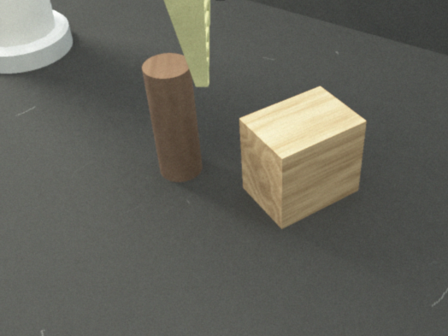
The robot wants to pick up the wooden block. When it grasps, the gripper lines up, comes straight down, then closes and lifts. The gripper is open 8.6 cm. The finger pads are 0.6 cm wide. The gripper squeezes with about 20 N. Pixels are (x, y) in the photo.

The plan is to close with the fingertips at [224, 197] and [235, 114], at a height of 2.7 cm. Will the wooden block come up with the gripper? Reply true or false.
false
